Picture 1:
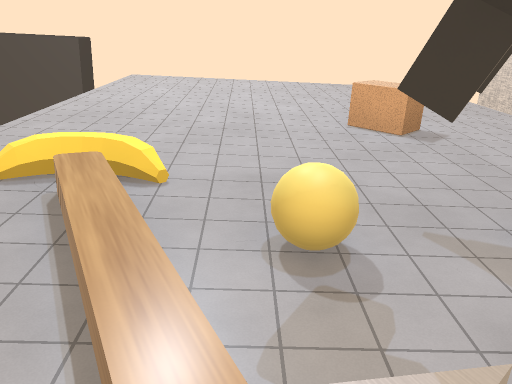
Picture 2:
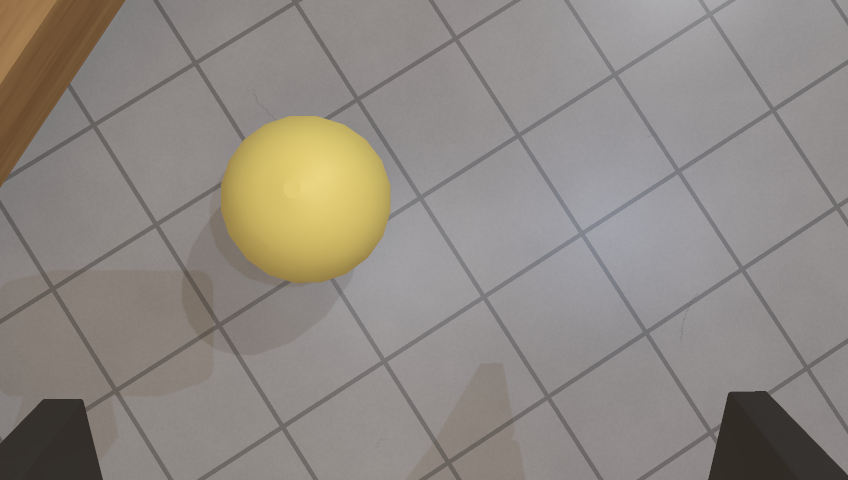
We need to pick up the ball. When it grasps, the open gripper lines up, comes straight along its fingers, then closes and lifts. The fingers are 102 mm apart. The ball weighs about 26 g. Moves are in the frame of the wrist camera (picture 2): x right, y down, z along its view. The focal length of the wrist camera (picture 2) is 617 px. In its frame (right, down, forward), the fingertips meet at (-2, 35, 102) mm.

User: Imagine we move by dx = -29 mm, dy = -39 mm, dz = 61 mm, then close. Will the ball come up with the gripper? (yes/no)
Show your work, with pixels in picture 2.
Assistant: Open fingertips: (111, 226) and (499, 224)
Their height above the table: 21 mm
Way in: clear.
The fingers overlap it by 19 mm from their tips.
Width at the pads: 42 mm
Once gripped, the pads press on it about 10° from head-on.
Weight: about 26 g
Center of mass: (308, 199)
The pads can hold that.
Answer: yes
